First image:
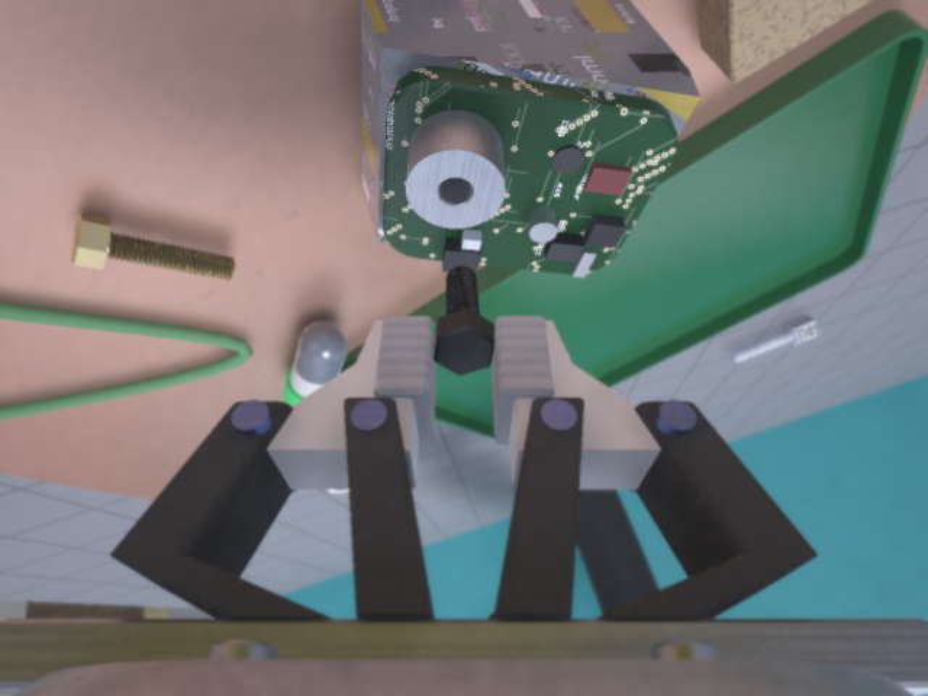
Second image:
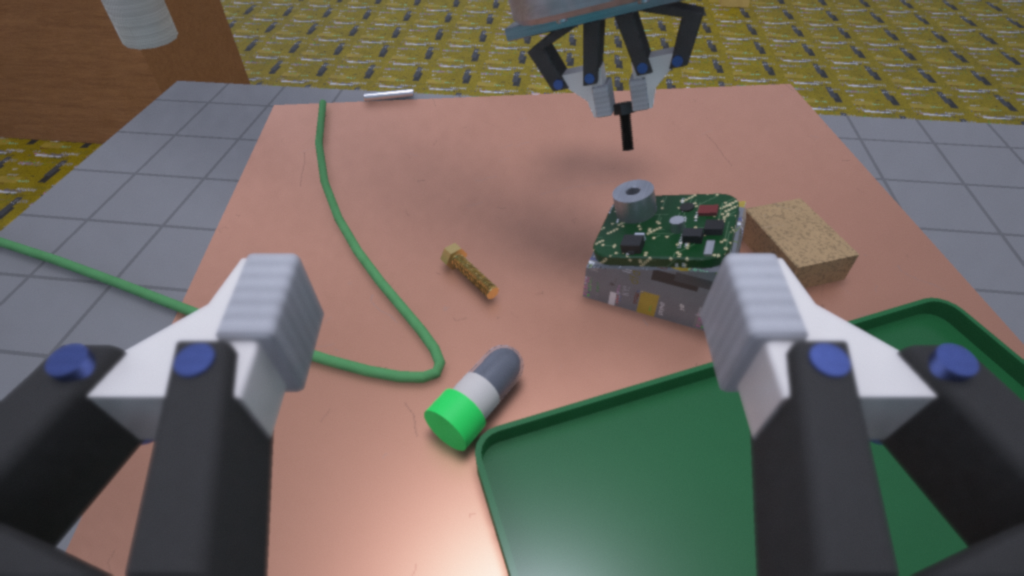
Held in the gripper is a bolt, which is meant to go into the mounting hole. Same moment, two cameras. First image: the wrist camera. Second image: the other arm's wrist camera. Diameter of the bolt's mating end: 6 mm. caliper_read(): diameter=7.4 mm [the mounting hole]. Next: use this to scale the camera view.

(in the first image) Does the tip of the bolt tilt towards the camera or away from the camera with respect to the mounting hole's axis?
Away
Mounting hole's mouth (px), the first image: [455, 192]
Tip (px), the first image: [461, 278]
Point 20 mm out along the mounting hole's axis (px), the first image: [454, 262]
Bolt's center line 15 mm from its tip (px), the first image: [463, 324]
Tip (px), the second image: [628, 150]
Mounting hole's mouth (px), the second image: [632, 190]
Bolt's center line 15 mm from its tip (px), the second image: [625, 118]
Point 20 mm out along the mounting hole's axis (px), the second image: [626, 156]
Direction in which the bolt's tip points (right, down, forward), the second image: [0.17, 0.92, 0.36]
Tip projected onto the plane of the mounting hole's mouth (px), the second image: [635, 190]
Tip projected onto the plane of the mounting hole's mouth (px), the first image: [461, 193]
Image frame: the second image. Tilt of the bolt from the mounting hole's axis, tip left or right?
Left
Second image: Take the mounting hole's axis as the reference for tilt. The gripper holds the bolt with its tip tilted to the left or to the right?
The tip is tilted to the left.
